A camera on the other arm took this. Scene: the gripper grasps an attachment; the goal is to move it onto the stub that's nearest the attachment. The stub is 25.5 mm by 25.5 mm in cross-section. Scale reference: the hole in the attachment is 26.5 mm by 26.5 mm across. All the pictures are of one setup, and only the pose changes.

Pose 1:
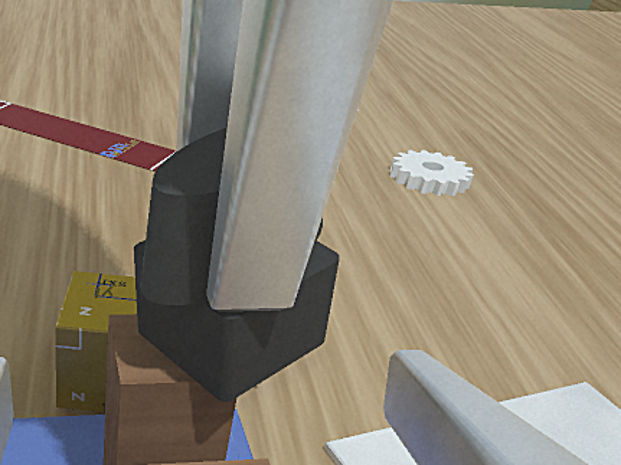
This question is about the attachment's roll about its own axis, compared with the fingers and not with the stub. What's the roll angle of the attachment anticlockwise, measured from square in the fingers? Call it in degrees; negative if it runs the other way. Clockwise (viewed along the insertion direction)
30
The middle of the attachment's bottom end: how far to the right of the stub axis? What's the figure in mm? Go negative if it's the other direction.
12.6
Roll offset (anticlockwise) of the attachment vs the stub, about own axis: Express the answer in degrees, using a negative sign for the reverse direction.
30

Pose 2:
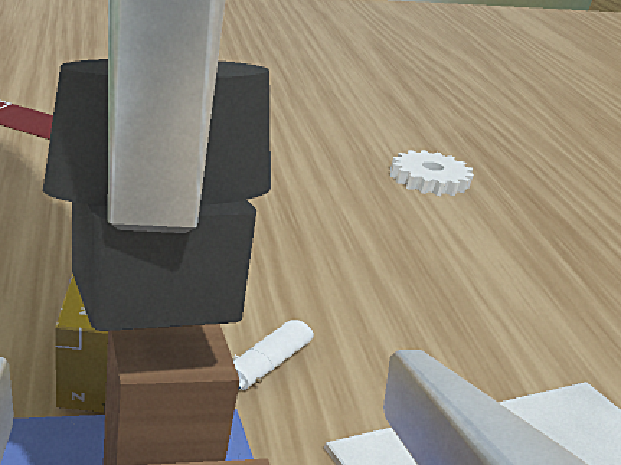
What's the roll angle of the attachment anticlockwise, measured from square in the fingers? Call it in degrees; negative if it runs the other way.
13
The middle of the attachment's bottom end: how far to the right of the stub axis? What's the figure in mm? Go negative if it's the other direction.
-5.1
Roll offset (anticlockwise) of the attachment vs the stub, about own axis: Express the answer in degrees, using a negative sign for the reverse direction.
5

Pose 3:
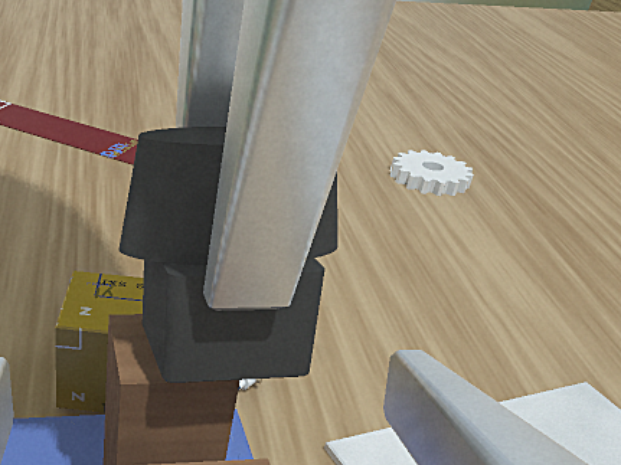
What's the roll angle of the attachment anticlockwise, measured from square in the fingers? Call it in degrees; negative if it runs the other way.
0
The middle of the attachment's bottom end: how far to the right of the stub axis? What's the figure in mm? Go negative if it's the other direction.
10.8
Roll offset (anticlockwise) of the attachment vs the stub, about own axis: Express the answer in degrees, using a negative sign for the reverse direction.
1

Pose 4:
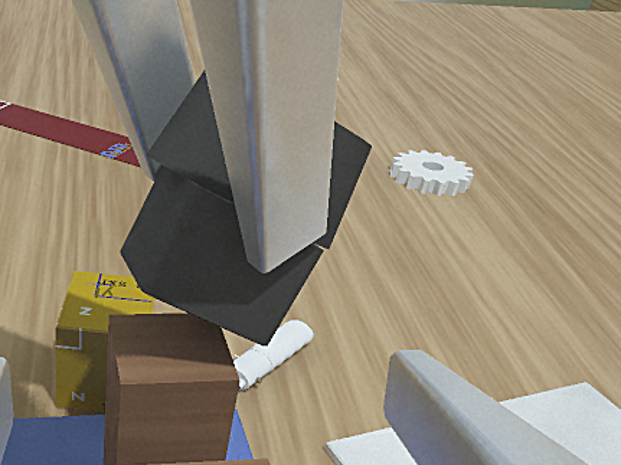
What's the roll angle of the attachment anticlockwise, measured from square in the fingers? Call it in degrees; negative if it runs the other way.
-27
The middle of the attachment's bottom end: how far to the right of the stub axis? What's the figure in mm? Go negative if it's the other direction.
2.9
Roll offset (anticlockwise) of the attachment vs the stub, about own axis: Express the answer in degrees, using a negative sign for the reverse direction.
-1

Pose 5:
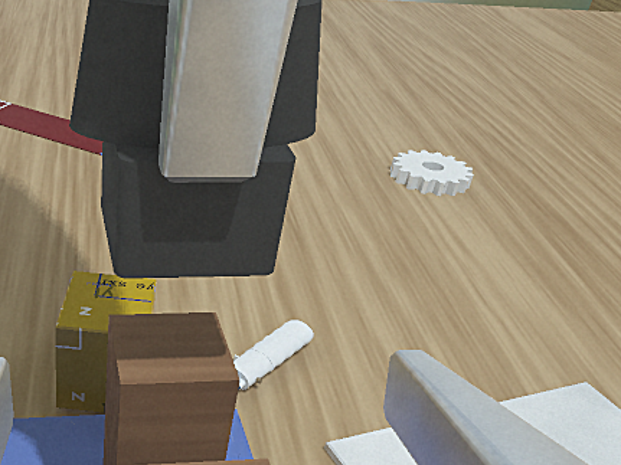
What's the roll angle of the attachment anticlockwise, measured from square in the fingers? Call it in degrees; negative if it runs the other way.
0
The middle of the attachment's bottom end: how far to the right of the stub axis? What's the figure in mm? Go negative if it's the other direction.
0.0
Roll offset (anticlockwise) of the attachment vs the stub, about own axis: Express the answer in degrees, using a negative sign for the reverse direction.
0

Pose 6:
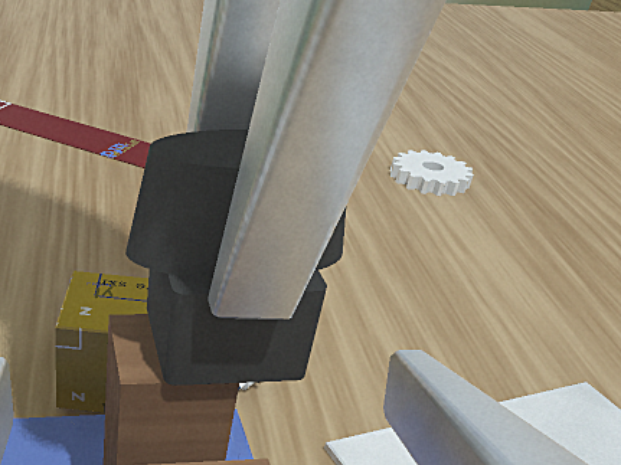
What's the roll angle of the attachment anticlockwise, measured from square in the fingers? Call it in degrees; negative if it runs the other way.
0
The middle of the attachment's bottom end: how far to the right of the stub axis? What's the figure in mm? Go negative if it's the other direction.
11.0
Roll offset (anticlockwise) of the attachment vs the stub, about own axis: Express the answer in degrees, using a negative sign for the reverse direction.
0
